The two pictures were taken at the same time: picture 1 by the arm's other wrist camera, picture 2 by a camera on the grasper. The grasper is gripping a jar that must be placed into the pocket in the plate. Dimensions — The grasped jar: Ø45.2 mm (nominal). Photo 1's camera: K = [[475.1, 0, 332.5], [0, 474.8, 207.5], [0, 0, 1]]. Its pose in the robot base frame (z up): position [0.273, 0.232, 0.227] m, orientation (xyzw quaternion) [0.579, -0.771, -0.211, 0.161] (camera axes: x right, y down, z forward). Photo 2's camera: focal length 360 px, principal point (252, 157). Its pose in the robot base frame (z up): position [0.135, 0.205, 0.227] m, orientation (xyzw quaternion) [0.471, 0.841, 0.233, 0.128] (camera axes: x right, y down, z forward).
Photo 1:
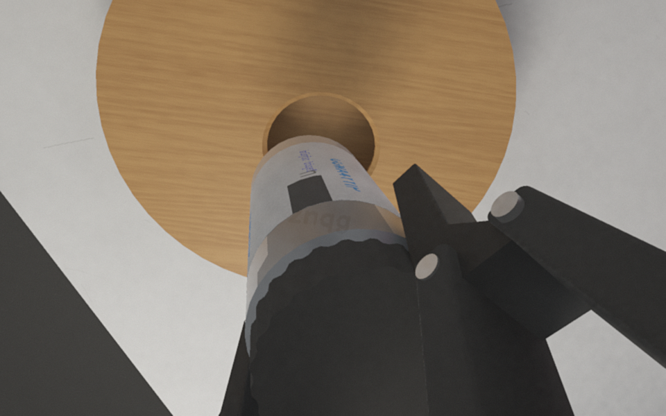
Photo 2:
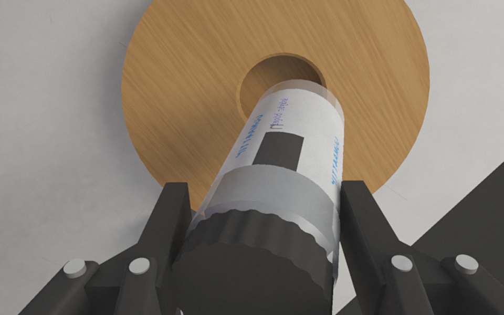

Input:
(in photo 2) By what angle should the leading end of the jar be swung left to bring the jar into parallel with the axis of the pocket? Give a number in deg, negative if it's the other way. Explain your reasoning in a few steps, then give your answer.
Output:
Leading end at (298, 121)
50 mm back along its center line: (282, 175)
If it were straight, that would be at (313, 175)
The difference has a component of 29.6 px left
At about 2.58 px/mm, that's 29.6 / 2.58 = 11.5 mm
Its tail end leans asin(11.5 / 50) = 13° that way, so its leading end points right
So: 13

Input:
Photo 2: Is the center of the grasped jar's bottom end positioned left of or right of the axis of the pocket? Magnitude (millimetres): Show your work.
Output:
Leading end at (298, 121), pocket at (281, 98)
Gap along the axis ≈ 29.9 mm
Pushed straight in, it lands at (292, 99)
Its miss has a component of 10.5 px right
Scale that way ≈ 1.74 px/mm
Offset = 10.5 / 1.74 = 6.0 mm
So: 6.0 mm right

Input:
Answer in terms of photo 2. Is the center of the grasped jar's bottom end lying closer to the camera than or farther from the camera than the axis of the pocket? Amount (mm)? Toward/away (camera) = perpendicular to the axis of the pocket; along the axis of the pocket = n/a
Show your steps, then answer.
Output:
Photo 2: leading end at (298, 121), pocket at (281, 98)
Photo 1: leading end at (308, 190), pocket at (321, 149)
Let g be the gap along the axis, d the offset away from photo 2's camera, and s the offset to the right in photo 2
s ≈ 6.0 mm
In photo 2 it looks 12.9 mm out along the axis: 0.37 g + 0.93 d - 0.04 s = 12.9
In photo 1 it looks 16.3 mm out along the axis: 0.4 g - 0.37 d + 0.83 s = 16.3
Solving: g = 30.2 mm, d = 2.1 mm
So: 2.1 mm farther
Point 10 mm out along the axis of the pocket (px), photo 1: (320, 159)
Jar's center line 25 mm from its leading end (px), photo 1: (315, 212)
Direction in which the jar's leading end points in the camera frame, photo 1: [-0.15, -0.34, 0.93]
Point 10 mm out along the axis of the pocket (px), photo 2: (282, 105)
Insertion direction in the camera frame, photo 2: [0.00, -0.51, 0.86]
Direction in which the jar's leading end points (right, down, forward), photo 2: [0.23, -0.51, 0.83]
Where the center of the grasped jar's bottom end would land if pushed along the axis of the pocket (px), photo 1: (310, 158)
